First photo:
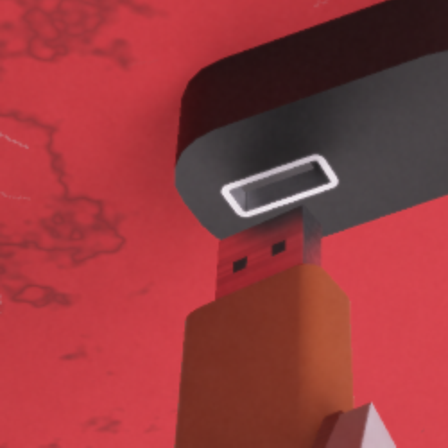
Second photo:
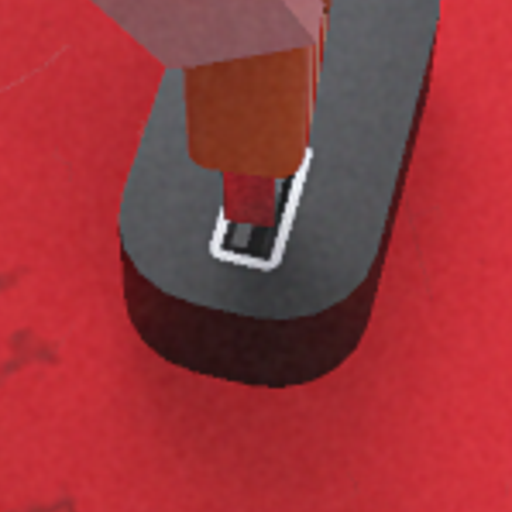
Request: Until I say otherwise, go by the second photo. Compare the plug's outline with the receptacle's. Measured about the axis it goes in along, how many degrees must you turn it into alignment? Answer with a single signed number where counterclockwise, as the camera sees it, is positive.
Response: -6 degrees

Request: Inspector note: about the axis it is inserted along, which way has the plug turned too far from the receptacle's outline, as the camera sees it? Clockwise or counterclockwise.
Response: counterclockwise

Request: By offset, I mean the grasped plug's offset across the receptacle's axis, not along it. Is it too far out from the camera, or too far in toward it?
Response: Too far in toward the camera, 1.2 mm.
